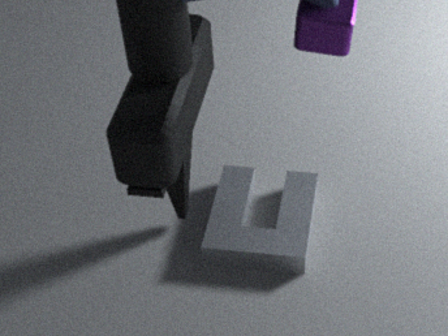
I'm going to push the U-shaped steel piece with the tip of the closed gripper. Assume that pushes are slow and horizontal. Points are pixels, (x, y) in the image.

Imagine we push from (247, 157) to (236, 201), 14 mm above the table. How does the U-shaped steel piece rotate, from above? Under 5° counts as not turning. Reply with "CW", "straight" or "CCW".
CCW
